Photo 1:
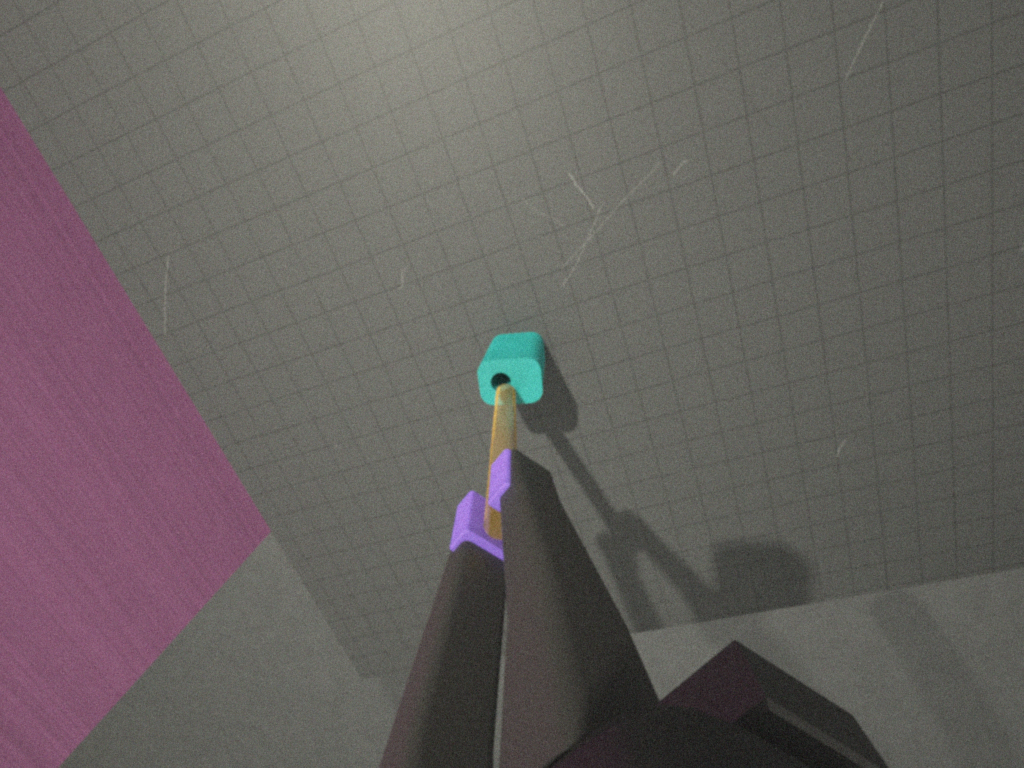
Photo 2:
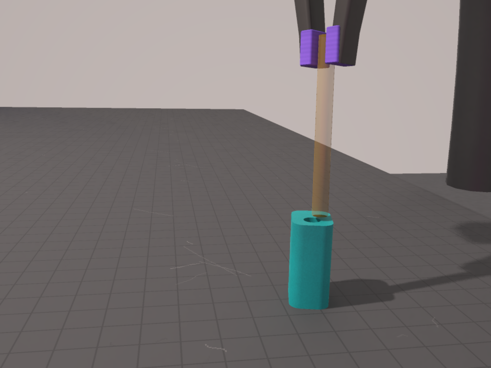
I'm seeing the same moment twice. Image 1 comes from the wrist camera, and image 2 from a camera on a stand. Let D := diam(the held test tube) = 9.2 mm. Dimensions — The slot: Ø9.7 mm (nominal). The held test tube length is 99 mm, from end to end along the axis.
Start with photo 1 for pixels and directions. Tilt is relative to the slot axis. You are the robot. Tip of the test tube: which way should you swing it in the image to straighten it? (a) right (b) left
a
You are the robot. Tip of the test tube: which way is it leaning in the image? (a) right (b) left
b
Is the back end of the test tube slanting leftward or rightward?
It slants rightward.
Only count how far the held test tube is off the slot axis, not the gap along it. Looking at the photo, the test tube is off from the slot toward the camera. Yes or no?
No
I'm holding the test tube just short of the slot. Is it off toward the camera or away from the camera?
It's off away from the camera.
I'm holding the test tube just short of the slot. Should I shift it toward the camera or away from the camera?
I should shift it toward the camera.
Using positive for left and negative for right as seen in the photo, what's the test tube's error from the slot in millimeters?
-3.6 mm
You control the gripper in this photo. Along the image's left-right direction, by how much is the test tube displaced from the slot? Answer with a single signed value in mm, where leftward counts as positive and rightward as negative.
-3.6 mm
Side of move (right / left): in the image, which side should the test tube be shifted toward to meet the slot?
Left
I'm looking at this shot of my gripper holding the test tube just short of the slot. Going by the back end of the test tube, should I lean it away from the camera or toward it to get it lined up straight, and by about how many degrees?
Away from the camera, 2°
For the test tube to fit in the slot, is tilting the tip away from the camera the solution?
No
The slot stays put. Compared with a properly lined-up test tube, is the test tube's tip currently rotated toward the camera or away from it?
The tip is rotated 2° away from the camera.
